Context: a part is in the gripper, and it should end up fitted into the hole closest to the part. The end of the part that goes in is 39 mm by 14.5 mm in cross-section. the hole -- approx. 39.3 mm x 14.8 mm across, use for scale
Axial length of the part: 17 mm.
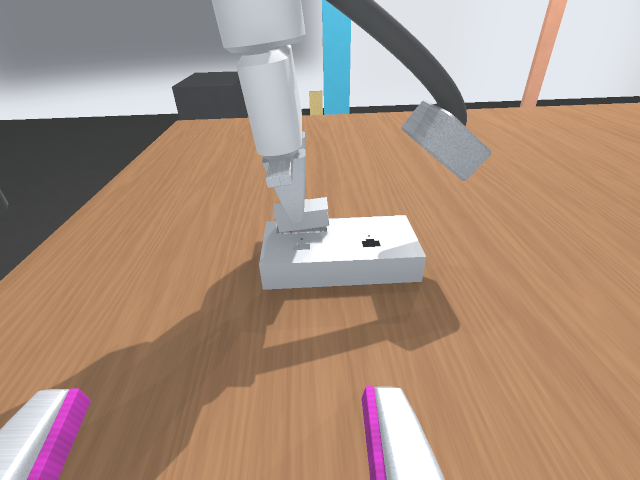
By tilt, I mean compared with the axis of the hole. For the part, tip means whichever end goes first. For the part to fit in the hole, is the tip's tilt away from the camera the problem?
Yes
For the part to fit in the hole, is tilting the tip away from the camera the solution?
No
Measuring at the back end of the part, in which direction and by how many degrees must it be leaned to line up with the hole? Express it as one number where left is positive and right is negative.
-6°
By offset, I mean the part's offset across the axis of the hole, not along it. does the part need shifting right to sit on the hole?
no
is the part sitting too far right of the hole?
yes
